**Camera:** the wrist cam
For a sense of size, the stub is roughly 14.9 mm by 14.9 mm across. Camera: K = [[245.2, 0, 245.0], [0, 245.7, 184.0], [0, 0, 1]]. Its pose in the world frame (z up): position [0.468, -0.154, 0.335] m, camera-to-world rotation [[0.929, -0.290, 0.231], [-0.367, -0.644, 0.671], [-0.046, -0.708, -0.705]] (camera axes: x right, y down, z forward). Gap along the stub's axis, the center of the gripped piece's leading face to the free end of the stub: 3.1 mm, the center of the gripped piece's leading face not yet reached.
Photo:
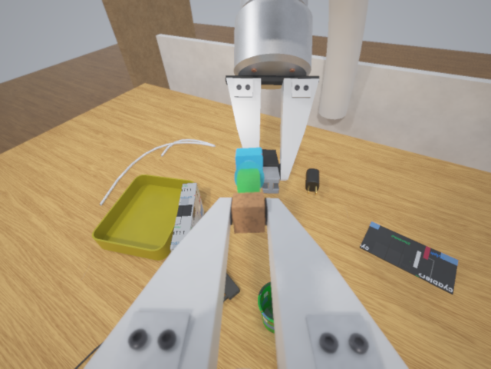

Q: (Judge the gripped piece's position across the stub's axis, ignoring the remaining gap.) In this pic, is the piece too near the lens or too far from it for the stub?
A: Too near
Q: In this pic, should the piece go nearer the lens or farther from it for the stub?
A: Farther
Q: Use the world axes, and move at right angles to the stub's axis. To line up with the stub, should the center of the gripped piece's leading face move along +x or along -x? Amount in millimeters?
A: +x, 12.7 mm
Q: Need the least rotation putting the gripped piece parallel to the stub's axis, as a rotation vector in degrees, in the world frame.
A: [-6, 2, -1]
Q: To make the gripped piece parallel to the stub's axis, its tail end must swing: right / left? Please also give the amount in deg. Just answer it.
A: Left, 1 deg
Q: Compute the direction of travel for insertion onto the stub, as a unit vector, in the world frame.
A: [0.37, 0.86, -0.35]
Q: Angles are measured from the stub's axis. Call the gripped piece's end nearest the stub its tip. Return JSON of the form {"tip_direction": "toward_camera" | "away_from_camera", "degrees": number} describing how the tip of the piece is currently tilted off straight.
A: {"tip_direction": "toward_camera", "degrees": 6}
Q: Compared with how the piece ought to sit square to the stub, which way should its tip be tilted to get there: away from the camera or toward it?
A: Away from the camera
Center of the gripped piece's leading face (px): [249, 159]
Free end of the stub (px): [270, 186]
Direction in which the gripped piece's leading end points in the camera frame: [0.02, -0.51, 0.86]
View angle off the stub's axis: 25 deg
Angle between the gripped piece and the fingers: 0 deg
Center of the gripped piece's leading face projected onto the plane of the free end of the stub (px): [249, 158]
